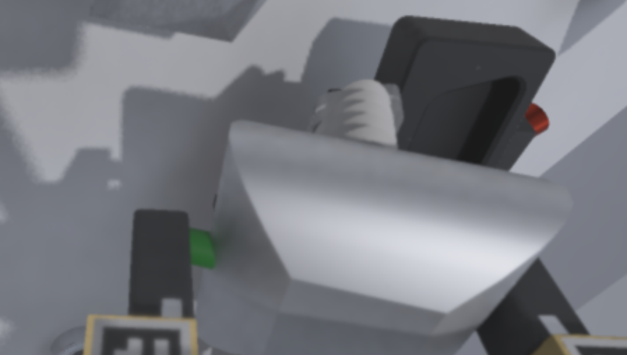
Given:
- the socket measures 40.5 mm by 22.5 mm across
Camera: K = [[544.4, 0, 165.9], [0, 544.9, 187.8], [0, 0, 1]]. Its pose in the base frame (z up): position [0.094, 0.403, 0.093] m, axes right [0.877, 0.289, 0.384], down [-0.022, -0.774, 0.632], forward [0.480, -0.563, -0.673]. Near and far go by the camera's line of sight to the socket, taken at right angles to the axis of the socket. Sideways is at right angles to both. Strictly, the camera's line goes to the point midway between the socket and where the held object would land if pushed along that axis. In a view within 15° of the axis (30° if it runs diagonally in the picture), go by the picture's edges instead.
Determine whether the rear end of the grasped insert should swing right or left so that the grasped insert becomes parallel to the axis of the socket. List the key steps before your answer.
Tip at (340, 135)
50 mm back along its center line: (343, 283)
If it were straight, that would be at (413, 270)
The difference has a component of 64.9 px left
At about 5.27 px/mm, that's 64.9 / 5.27 = 12.3 mm
Its rear end leans asin(12.3 / 50) = 14° that way, so its tip points right
So: right
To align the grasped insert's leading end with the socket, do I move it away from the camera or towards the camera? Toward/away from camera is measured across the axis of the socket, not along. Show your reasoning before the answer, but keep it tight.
Tip at (340, 135), socket at (453, 144)
Gap along the axis ≈ 3.6 mm
Pushed straight in, it lands at (337, 128)
Its miss has a component of 74.7 px towards the camera
Scale that way ≈ 2.91 px/mm
Offset = 74.7 / 2.91 = 25.7 mm
So: away
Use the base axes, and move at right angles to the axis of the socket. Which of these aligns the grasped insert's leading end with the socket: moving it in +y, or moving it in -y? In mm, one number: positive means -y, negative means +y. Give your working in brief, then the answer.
Move right ≈ 22.0 mm, along [0.50, 0.84, 0.21]
Move away from the camera ≈ 25.7 mm, along [0.78, -0.54, 0.32]
y: 22.0 × 0.84 + 25.7 × -0.54 = 4.6 mm
So: -4.6
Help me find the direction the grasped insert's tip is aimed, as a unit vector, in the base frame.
[0.56, 0.16, -0.81]
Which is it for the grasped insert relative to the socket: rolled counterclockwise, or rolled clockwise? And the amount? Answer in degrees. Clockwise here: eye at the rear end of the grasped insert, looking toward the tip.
counterclockwise, 1°
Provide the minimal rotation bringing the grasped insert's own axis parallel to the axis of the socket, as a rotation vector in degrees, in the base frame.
[-9, 12, -4]
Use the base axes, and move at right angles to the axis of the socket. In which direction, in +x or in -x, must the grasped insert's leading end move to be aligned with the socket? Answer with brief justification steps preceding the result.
Move right ≈ 22.0 mm, along [0.50, 0.84, 0.21]
Move away from the camera ≈ 25.7 mm, along [0.78, -0.54, 0.32]
x: 22.0 × 0.5 + 25.7 × 0.78 = 31.0 mm
So: +x
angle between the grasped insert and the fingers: 13°
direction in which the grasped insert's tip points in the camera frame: [0.22, -0.65, 0.72]
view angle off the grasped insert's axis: 35°
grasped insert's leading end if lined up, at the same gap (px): (459, 151)
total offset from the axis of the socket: 33.8 mm
